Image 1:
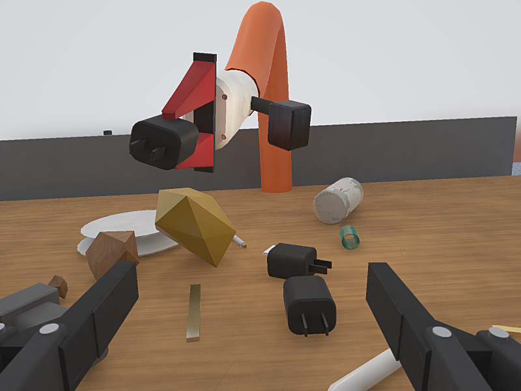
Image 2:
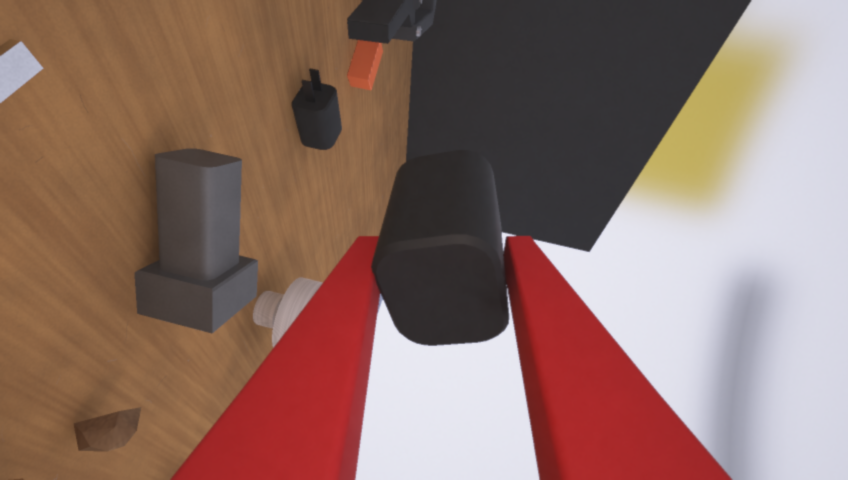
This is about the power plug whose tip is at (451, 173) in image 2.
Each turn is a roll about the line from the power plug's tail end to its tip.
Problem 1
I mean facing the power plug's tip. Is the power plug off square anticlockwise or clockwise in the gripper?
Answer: Clockwise
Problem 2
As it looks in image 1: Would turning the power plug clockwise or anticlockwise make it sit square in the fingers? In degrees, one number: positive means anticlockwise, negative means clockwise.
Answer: +12.2
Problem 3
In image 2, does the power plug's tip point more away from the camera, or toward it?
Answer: Away
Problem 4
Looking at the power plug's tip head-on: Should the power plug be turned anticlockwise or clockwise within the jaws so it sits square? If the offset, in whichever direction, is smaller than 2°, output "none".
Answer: Anticlockwise
